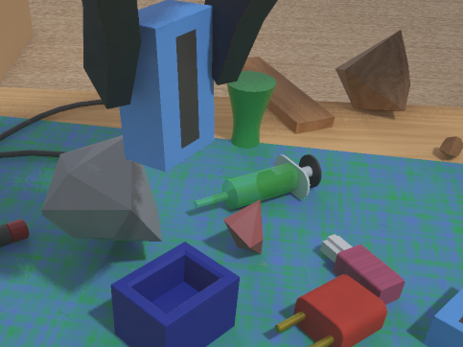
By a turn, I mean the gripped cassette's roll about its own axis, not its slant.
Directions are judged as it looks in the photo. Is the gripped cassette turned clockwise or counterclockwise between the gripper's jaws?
Counterclockwise

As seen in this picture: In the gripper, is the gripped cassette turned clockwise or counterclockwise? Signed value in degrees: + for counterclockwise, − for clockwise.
23

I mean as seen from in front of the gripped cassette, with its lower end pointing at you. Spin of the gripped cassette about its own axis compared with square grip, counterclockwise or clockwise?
Clockwise

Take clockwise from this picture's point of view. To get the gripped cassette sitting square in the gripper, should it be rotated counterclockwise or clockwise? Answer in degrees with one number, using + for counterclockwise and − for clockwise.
-23
